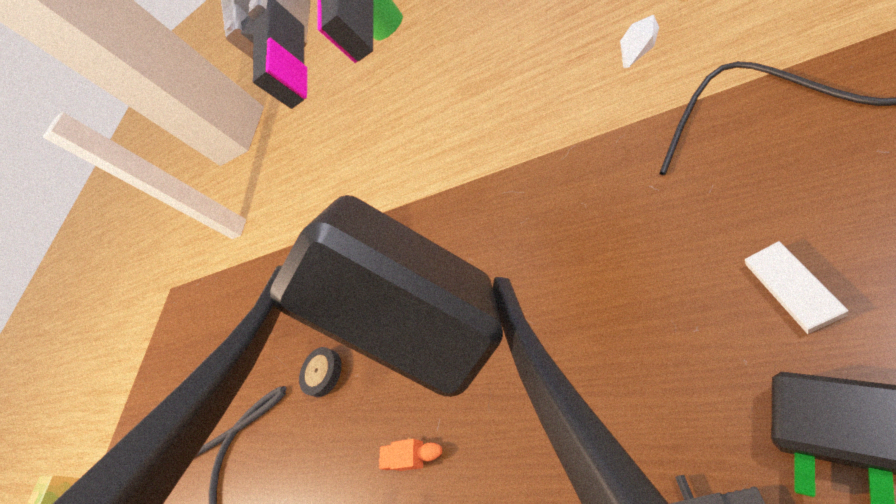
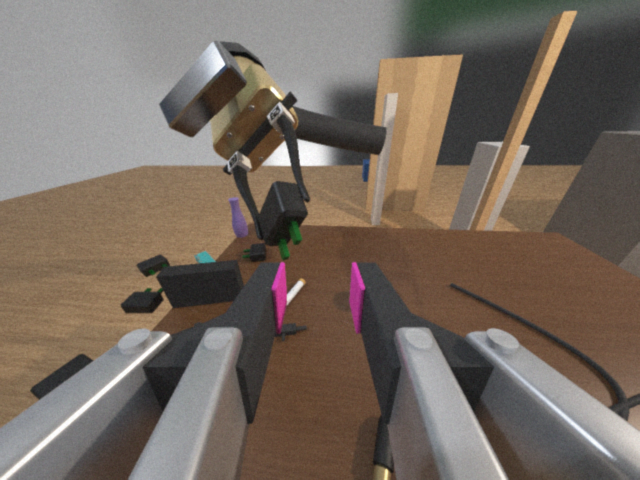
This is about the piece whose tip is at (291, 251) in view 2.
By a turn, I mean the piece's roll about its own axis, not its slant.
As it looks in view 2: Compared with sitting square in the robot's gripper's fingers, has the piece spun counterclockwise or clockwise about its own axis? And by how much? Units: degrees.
counterclockwise, 26 deg
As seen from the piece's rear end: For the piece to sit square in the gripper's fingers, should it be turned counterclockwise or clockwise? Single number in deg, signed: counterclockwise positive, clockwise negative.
26
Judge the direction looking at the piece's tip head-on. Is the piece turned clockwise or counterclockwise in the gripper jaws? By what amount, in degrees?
counterclockwise, 26 deg
